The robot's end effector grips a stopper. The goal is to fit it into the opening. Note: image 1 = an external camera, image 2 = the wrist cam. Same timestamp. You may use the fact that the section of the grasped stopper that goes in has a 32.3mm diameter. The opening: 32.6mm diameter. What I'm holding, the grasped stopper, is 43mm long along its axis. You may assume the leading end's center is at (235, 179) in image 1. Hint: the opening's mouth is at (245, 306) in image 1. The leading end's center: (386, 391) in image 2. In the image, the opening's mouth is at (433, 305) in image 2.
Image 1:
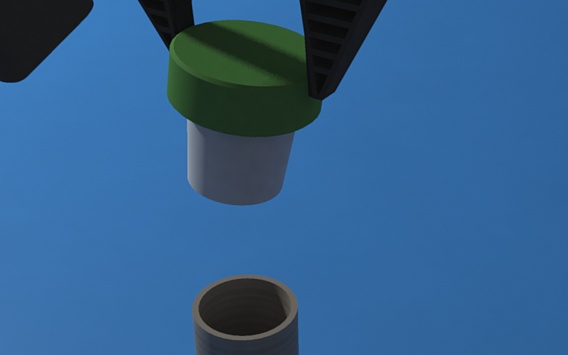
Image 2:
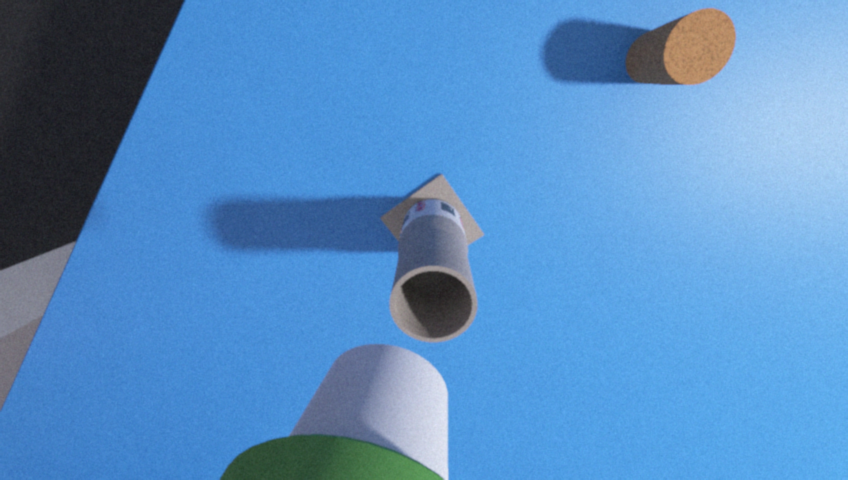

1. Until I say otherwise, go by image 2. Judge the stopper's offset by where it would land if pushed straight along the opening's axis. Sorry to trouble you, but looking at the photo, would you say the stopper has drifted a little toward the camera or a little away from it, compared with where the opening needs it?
toward
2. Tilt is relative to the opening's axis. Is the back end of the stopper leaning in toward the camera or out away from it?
away
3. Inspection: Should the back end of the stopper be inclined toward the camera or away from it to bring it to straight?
The back end should be inclined 5° toward the camera.
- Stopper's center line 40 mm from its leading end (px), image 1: (248, 60)
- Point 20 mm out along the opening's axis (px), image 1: (242, 259)
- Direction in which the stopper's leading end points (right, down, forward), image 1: [-0.12, 0.85, 0.52]
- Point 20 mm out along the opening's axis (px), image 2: (433, 334)
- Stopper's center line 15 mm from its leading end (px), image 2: (370, 451)
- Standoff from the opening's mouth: 63.6 mm
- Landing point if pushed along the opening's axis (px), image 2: (404, 273)
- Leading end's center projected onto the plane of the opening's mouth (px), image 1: (243, 341)
